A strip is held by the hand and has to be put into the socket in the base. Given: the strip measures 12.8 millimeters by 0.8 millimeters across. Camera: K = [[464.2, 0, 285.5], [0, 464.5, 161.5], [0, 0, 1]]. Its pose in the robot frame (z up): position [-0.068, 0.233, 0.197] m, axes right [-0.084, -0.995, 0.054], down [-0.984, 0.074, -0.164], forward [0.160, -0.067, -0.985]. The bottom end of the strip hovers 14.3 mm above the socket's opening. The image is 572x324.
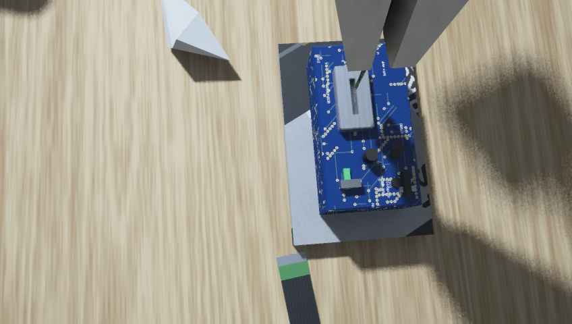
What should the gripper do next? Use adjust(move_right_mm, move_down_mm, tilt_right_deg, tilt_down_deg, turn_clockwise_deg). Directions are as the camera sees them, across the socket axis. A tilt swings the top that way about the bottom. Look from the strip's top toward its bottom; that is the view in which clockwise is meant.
adjust(0.2, 2.4, 3, 4, -32)

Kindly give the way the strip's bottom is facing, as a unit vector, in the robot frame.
[-0.07, -0.05, -1.00]

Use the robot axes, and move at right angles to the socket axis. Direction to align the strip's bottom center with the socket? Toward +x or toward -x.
-x

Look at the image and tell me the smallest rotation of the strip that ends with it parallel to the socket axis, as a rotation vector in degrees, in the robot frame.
[3, -4, 0]

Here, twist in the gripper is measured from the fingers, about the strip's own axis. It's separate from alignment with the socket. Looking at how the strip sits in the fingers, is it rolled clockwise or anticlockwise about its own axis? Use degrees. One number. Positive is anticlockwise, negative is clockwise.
-32

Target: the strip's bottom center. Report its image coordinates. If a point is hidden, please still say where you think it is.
(361, 77)

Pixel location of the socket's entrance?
(354, 96)

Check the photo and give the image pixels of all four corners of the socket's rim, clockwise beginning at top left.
(349, 78), (355, 78), (358, 114), (353, 114)

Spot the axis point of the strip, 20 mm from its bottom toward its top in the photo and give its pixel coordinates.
(371, 51)

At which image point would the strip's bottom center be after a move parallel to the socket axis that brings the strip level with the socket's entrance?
(353, 90)
